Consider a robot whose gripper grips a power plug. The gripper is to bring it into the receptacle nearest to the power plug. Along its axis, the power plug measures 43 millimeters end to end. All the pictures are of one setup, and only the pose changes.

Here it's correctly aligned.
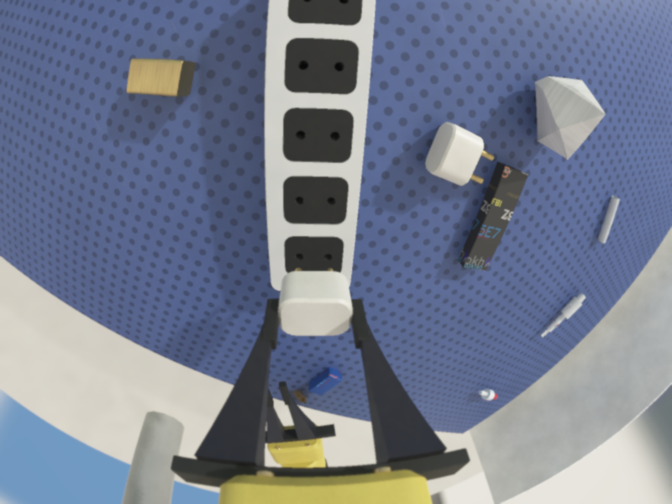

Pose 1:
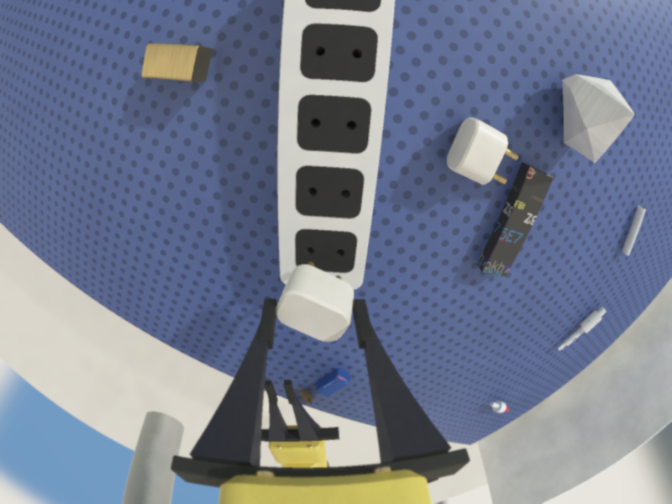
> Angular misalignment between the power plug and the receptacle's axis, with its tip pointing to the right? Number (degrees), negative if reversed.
6
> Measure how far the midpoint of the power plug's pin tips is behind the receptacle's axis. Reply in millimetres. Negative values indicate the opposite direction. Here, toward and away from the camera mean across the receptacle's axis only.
7.4
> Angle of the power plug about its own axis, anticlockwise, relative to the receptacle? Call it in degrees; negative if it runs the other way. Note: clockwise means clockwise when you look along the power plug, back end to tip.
-23
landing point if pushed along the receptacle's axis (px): (325, 261)
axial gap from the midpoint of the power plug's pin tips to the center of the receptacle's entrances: 10.5 mm

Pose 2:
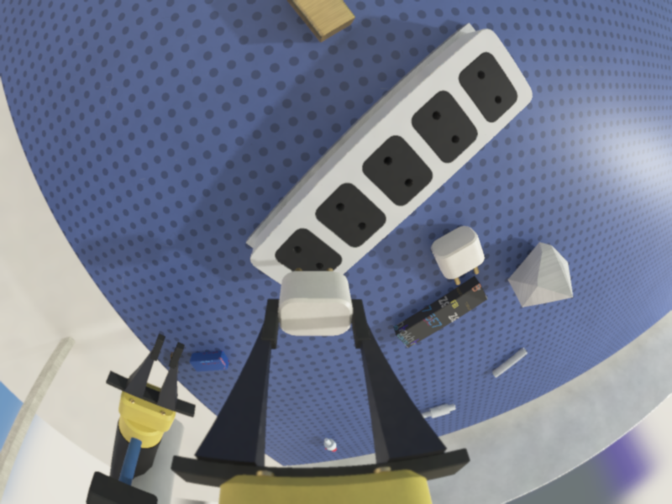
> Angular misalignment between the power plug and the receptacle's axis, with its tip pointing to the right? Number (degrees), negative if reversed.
0
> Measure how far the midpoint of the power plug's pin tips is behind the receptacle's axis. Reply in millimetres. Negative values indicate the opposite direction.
0.8
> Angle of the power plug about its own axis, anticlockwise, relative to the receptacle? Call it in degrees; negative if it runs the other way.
40
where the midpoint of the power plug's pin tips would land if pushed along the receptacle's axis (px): (313, 259)
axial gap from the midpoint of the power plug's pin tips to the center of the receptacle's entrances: 13.1 mm

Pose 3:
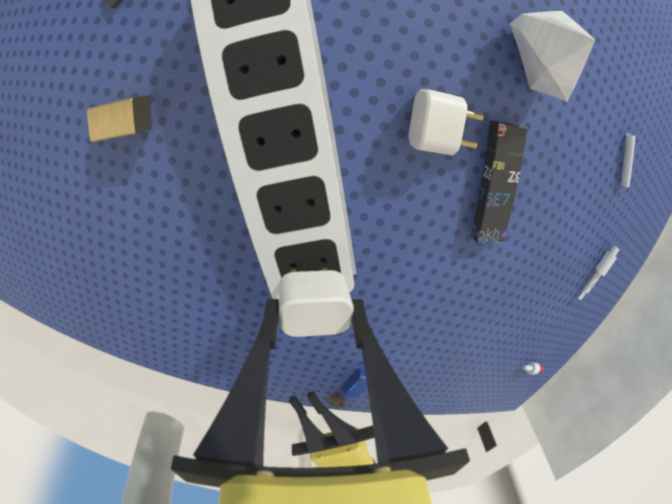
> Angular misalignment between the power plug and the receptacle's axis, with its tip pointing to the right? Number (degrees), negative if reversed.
-5
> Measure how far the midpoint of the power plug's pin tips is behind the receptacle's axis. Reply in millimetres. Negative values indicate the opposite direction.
2.5
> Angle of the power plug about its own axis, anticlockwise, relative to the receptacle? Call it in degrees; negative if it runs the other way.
-13
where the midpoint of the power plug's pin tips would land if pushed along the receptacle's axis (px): (308, 267)
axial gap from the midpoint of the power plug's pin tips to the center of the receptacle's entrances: 4.0 mm
